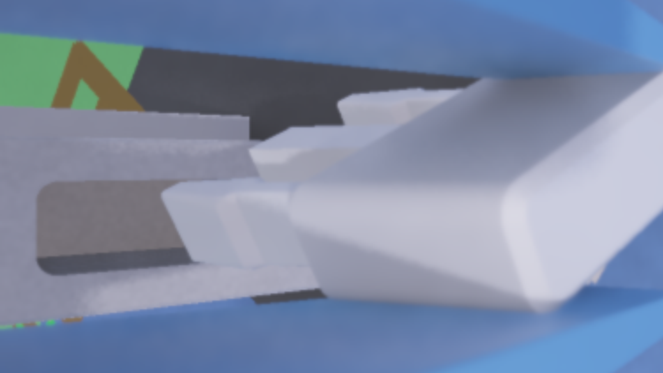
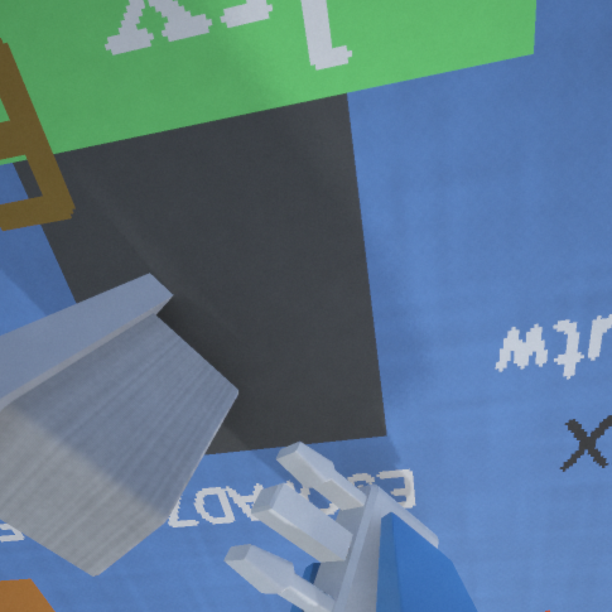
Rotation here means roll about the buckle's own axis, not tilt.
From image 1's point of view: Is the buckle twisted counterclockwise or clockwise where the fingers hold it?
Counterclockwise
